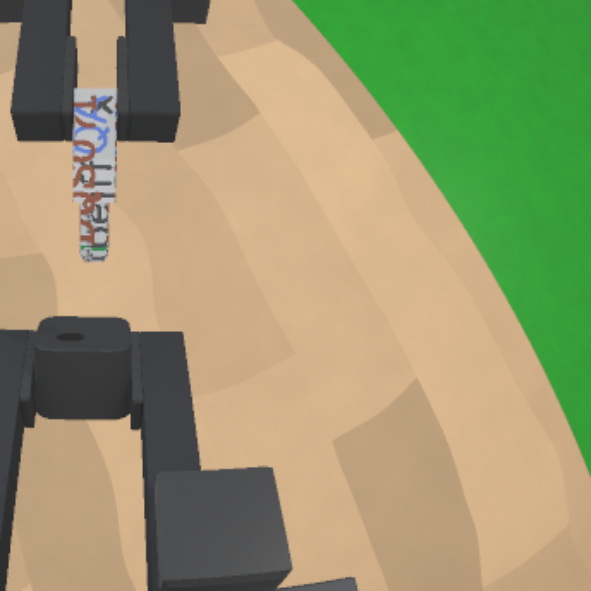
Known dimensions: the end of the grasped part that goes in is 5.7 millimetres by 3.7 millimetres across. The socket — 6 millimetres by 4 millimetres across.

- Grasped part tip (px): (93, 260)
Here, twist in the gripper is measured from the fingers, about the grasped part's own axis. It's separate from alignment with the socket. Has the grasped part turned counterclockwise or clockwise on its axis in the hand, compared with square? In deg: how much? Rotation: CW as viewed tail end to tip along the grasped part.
Hard to tell from this view: probably between 8° clockwise and 20° counterclockwise. I'd look again from closer, or from another side.
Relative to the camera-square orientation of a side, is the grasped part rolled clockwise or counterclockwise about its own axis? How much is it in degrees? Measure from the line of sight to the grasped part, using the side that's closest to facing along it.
Unclear from this view: somewhere between 25° clockwise and 3° counterclockwise. I'd look again from closer, or from another side.
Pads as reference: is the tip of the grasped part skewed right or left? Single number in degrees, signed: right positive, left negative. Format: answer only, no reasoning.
0
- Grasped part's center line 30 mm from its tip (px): (95, 106)
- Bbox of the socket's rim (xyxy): [55, 333, 84, 341]
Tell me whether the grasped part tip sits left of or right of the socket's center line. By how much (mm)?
Right, 4.8 mm
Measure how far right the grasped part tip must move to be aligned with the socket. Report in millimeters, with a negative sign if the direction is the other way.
-4.8
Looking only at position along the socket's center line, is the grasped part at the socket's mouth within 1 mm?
No
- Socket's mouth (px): (70, 337)
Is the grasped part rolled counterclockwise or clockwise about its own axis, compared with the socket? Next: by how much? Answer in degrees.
Hard to tell from this view: somewhere between 20° clockwise and 8° counterclockwise. I'd look again from closer, or from another side.
